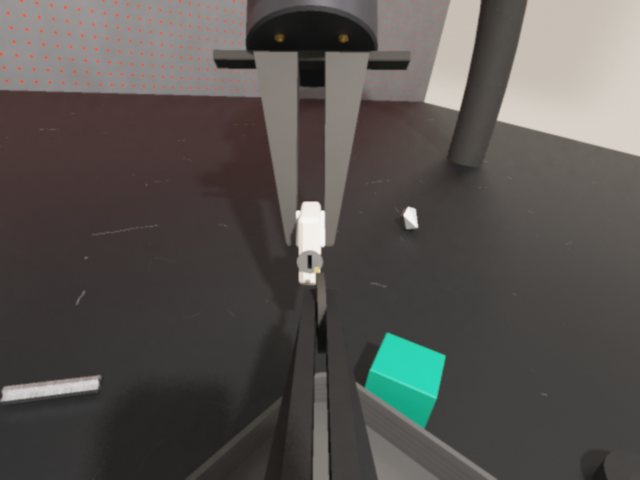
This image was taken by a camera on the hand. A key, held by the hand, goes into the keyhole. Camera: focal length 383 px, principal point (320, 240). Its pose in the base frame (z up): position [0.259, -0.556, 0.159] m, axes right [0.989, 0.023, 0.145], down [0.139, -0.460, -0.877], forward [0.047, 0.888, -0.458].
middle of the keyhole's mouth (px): (309, 261)
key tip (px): (316, 271)
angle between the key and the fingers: 3°
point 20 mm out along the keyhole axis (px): (308, 278)
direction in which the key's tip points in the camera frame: [-0.04, -0.30, 0.95]
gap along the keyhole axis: 11.7 mm
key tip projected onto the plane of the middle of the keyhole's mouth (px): (316, 262)
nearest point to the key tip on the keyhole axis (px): (309, 271)
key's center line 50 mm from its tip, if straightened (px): (315, 329)
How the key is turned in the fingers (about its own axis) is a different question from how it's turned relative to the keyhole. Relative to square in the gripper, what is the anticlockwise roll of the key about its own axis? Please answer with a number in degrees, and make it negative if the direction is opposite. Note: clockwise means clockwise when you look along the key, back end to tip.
0
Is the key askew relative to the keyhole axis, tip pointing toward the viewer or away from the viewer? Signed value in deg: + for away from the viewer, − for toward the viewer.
+1
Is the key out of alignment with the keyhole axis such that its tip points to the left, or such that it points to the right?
left
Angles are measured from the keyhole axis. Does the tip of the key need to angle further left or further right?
Further right
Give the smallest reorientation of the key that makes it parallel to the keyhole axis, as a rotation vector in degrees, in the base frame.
[1, 0, -2]
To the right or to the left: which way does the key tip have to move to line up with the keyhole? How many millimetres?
left, 3.4 mm
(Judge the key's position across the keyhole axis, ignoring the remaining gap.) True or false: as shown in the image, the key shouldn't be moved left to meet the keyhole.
False
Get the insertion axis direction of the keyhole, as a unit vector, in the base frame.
[0.00, 0.99, -0.16]
